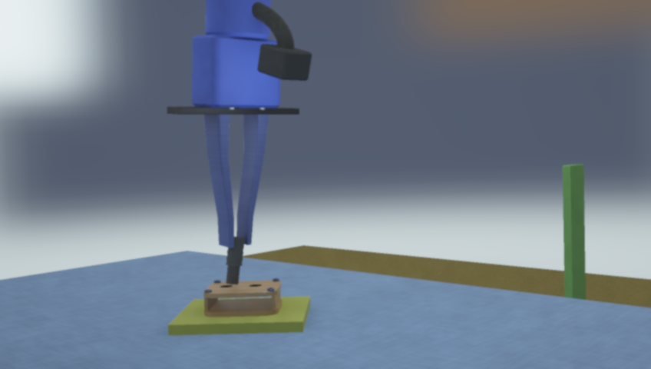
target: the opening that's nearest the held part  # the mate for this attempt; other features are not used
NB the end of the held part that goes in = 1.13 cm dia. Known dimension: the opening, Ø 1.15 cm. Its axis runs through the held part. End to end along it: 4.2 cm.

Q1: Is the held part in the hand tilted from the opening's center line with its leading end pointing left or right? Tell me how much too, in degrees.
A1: Left, 8°

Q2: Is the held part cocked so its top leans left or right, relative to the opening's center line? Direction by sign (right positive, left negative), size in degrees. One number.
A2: 8
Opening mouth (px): (226, 286)

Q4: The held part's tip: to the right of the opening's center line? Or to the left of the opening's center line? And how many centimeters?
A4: Right, 0.5 cm

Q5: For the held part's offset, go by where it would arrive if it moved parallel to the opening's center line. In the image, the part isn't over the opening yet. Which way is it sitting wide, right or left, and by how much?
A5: Right, 5 mm
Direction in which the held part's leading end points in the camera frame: [-0.09, 0.99, -0.06]
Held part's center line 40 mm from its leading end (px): (236, 239)
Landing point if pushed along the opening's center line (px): (232, 287)

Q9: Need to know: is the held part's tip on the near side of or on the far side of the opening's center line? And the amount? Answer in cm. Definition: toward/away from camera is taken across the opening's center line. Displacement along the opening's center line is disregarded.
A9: Unclear from this view: somewhere between 2.2 cm to the near side and 0.1 cm to the near side. I'd look again from closer, or from another side.
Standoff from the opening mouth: 0.3 cm
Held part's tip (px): (232, 283)
